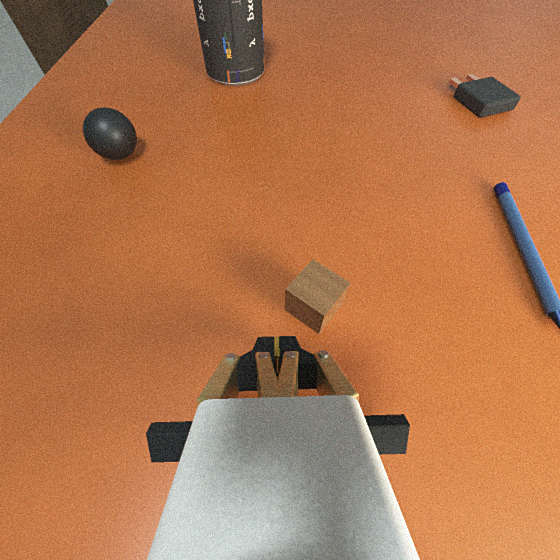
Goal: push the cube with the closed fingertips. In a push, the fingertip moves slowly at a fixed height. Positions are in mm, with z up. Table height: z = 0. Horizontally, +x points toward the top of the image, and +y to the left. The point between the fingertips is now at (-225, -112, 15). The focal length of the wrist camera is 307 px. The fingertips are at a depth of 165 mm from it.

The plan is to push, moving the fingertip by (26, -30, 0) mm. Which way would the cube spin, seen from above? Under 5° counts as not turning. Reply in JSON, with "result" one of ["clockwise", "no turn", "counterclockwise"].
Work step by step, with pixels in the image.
The push goes from (276, 347) to (329, 304).
In the image, it goes mostly right.
The center of mass is at (315, 297).
The push's line passes below the center of mass.
Pushing right, below the center of mass, turns it counterclockwise.
Answer: {"result": "counterclockwise"}

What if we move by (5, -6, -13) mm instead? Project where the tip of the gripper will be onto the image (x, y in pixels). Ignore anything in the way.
(287, 347)
